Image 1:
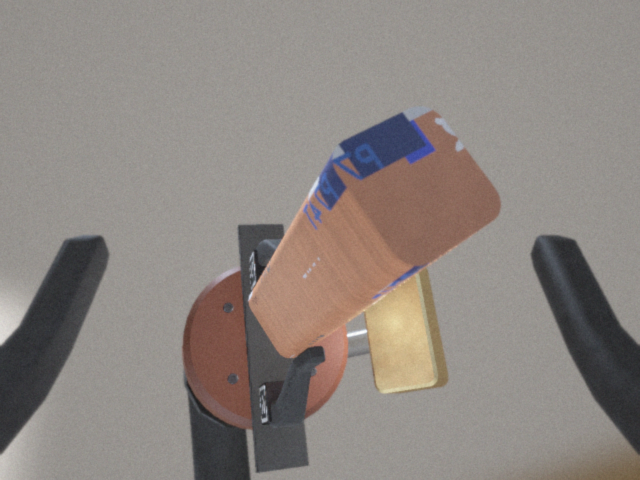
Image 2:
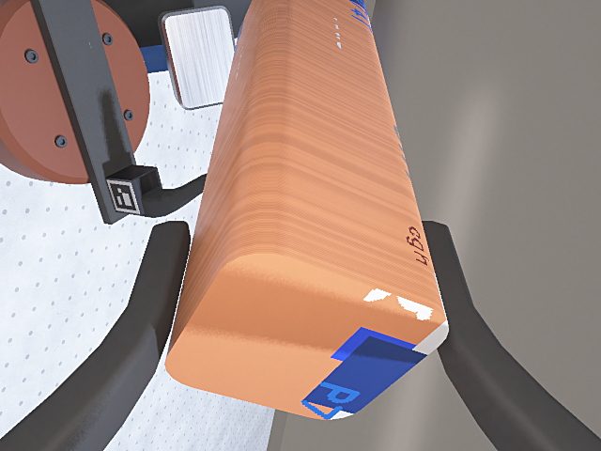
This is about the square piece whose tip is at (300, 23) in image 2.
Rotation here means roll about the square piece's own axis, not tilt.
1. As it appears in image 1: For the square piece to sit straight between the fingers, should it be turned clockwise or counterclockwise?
Clockwise
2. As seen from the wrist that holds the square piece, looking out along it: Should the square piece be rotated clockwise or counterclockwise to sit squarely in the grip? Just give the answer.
Counterclockwise
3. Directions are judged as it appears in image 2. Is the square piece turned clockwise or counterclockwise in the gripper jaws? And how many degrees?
Clockwise, 28°
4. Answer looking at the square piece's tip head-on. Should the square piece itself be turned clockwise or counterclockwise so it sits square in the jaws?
Clockwise
